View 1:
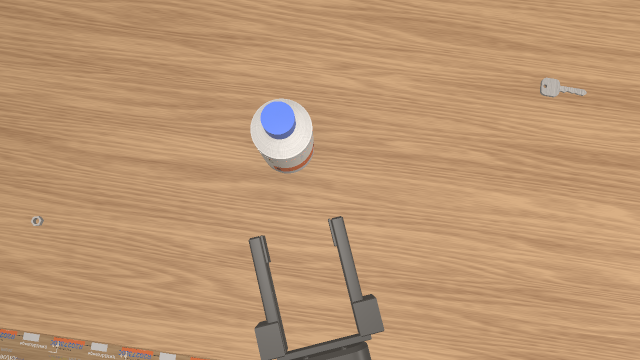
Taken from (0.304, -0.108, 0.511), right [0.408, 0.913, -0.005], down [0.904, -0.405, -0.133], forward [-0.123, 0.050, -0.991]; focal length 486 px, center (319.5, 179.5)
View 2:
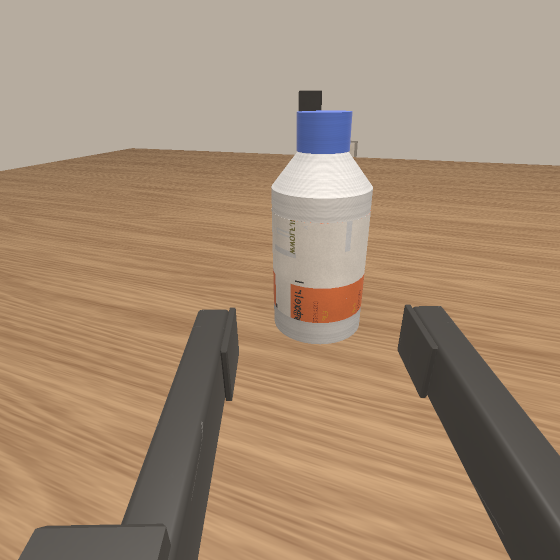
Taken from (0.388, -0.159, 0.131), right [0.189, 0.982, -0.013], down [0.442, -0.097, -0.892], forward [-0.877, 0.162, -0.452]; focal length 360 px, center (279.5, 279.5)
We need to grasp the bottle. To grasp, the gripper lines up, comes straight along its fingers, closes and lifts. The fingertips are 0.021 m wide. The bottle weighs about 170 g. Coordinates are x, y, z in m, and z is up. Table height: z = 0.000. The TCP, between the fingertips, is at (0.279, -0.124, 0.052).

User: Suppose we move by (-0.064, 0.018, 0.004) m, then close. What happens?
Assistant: It slips out as the fingers close.

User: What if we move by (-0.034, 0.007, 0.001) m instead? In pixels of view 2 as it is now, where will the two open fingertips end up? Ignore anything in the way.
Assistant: (246, 286) and (379, 284)

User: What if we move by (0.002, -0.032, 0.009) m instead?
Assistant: (146, 323) and (323, 320)

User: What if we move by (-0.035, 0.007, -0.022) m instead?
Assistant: (249, 325) and (374, 323)

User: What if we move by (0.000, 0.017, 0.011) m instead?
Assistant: (281, 300) and (446, 297)

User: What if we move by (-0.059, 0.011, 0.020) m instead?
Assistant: (246, 228) and (369, 226)

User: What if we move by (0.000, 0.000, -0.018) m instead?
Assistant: (240, 368) and (393, 365)

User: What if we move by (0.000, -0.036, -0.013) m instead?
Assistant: (146, 369) and (308, 367)
